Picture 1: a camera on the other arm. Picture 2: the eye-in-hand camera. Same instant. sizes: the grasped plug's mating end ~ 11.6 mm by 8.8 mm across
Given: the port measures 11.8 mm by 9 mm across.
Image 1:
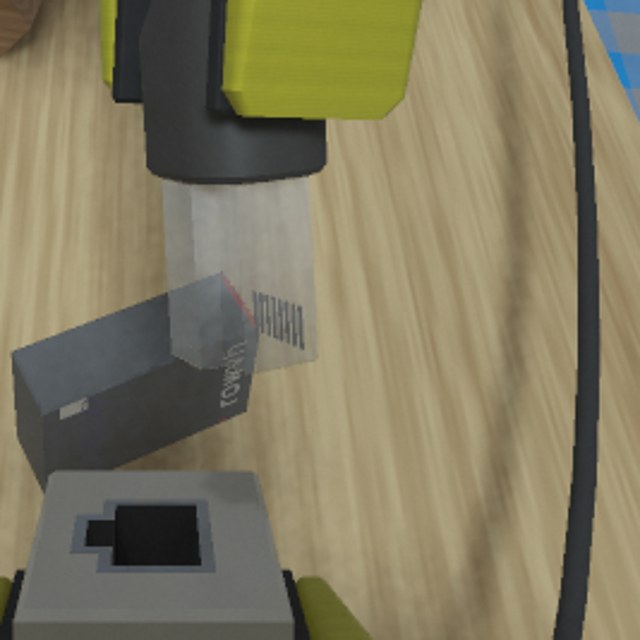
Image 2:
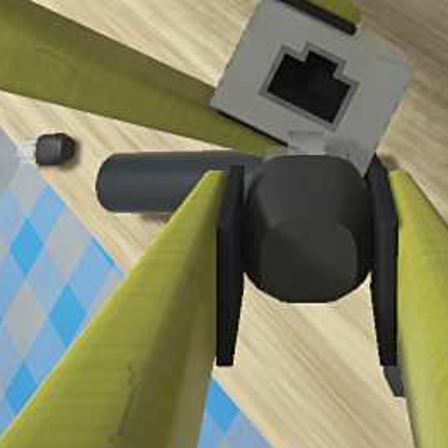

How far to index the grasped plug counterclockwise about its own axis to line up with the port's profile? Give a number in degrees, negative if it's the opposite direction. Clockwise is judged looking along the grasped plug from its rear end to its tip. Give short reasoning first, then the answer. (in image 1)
Across its tip, its midline runs from (198, 361) to (290, 342)
Matched to the port, that would run from (191, 355) to (298, 349)
So it's rolled about 26° counterclockwise
Answer: -26
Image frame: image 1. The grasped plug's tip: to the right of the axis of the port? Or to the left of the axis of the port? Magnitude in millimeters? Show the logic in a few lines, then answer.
Tip at (245, 352), port at (156, 533)
Gap along the axis ≈ 13.8 mm
Pushed straight in, it lands at (244, 517)
Its miss has a component of 88.5 px right
Scale that way ≈ 12.28 px/mm
Offset = 88.5 / 12.28 = 7.2 mm
Answer: Right, 7.2 mm
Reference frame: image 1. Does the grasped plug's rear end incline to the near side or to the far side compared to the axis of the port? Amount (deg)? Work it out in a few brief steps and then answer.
If it were straight, the grasped plug would be seen about 75° from end-on
It's seen about 74° from end-on
Its rear end leans 75 - 74 = 1° to the near side, so its tip points to the far side
Answer: Near side, 1°
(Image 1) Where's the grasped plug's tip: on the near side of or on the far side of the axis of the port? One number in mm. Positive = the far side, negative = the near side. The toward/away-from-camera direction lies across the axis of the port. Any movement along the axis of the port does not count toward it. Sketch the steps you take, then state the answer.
Image 1: tip at (245, 352), port at (156, 533)
Image 2: tip at (305, 169), port at (308, 88)
Let g be the gap along the axis, d the offset away from image 1's camera, and s the offset to the right in image 1
s ≈ 7.2 mm
In image 1 it looks 14.0 mm out along the axis: 0.92 g + 0.39 d - 0.02 s = 14.0
In image 2 it looks -0.6 mm across the axis (right is positive): 0.87 d - 0.5 s = -0.6
Solving: g = 13.9 mm, d = 3.4 mm
Answer: 3.4
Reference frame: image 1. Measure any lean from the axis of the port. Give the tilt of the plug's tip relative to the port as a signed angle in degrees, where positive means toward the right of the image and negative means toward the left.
+3°
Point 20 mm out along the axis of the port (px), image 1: (156, 285)
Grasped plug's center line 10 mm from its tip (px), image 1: (238, 232)
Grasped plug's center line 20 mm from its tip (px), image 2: (307, 219)
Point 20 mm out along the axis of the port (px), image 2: (309, 126)
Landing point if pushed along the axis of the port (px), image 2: (305, 138)
